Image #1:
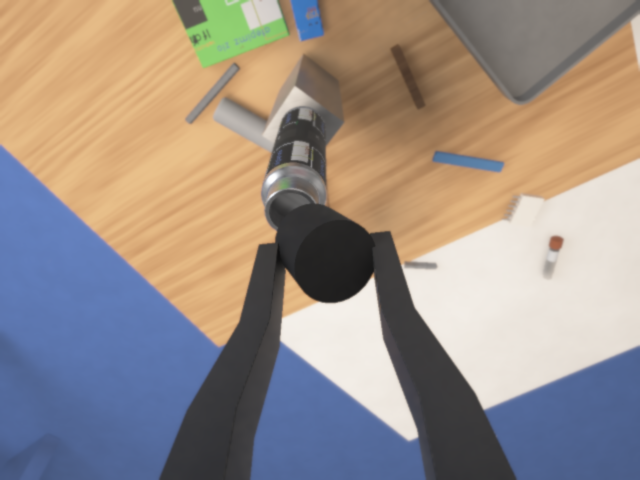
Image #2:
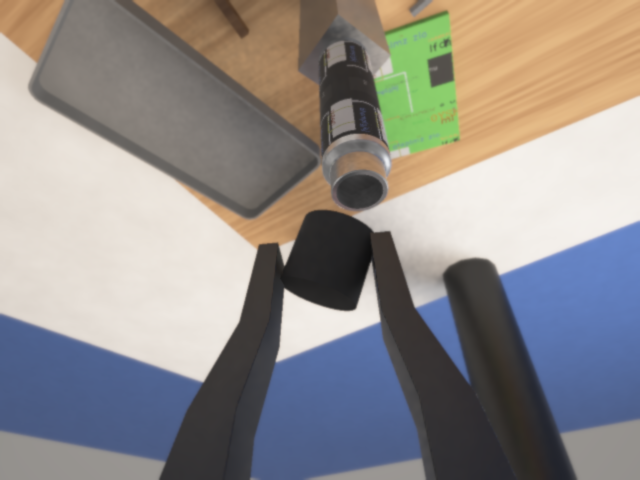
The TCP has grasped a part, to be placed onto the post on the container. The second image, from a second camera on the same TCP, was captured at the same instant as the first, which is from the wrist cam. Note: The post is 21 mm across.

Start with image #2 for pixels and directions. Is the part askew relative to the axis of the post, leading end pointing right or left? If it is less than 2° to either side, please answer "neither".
Right

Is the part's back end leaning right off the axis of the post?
No

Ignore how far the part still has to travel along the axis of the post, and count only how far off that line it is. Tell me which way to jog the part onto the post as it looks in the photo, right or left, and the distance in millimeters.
Right, 8.0 millimeters

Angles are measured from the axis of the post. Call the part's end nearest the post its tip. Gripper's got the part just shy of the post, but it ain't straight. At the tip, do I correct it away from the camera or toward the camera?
Away

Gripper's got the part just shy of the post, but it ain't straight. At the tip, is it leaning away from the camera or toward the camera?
Toward
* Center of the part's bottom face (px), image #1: [311, 239]
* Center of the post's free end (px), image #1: [291, 213]
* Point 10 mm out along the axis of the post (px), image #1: [289, 226]
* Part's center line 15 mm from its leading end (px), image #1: [326, 253]
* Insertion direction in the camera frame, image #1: [0.02, -0.54, 0.84]
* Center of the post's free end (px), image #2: [359, 192]
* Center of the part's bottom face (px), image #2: [340, 229]
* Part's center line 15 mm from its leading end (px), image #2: [326, 269]
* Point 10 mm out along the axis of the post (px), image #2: [362, 212]
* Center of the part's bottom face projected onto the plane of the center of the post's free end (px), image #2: [337, 192]
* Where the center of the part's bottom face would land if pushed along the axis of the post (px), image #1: [312, 213]

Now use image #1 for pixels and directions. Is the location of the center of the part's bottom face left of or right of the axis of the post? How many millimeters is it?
8.0 mm right

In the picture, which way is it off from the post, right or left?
right

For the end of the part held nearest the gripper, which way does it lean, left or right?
right

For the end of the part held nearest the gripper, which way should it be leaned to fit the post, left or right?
left
